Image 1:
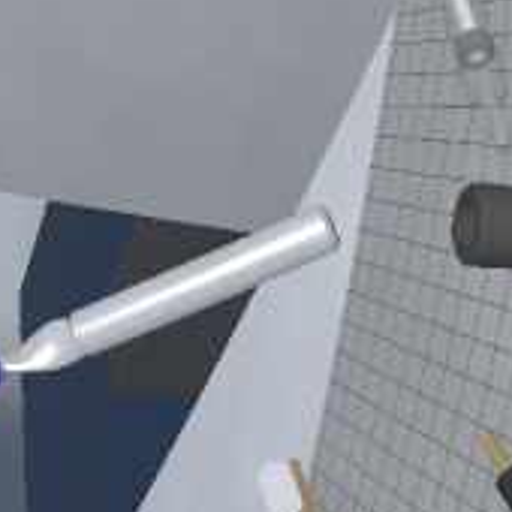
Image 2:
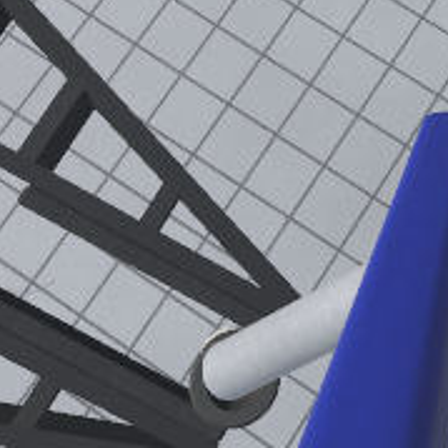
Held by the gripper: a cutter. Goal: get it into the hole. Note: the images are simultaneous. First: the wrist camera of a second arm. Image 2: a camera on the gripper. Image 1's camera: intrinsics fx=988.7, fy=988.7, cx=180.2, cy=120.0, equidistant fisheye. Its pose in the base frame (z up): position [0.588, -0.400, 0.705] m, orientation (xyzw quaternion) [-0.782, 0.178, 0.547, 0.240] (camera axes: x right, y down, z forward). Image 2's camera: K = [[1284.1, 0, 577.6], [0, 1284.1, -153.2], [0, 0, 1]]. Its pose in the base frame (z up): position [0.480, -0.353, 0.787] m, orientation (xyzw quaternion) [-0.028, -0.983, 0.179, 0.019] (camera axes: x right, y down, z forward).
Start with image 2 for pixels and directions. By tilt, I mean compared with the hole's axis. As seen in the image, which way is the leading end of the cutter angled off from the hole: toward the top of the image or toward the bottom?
bottom

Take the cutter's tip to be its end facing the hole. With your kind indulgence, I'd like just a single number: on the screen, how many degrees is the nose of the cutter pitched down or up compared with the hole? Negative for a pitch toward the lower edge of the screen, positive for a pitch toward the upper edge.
-16.7°

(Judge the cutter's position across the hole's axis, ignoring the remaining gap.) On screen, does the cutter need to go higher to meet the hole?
No

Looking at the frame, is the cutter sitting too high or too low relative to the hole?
Too high

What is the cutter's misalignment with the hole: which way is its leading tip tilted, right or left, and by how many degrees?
Left, 29.1 degrees

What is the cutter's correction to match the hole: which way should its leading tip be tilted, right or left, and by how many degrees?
Right, 29.1 degrees
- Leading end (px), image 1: [332, 225]
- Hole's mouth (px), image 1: [466, 224]
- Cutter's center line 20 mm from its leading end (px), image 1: [161, 300]
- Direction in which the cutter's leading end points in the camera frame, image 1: [0.89, -0.42, -0.19]
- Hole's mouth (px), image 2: [235, 381]
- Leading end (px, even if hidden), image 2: [224, 371]
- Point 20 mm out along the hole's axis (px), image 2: [235, 395]
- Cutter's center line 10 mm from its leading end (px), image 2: [284, 341]
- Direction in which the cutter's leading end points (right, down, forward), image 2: [-0.68, 0.49, 0.55]
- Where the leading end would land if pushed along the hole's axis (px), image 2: [225, 363]
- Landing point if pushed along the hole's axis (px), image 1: [471, 234]
